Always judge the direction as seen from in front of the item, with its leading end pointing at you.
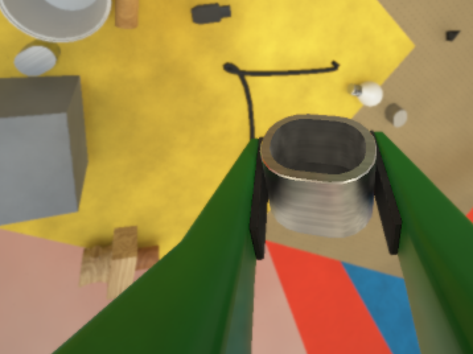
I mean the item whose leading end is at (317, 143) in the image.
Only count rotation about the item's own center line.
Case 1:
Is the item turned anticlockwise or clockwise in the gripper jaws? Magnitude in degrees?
12 degrees clockwise

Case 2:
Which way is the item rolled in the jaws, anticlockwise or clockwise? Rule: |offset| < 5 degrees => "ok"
clockwise

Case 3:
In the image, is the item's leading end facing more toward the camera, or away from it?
toward
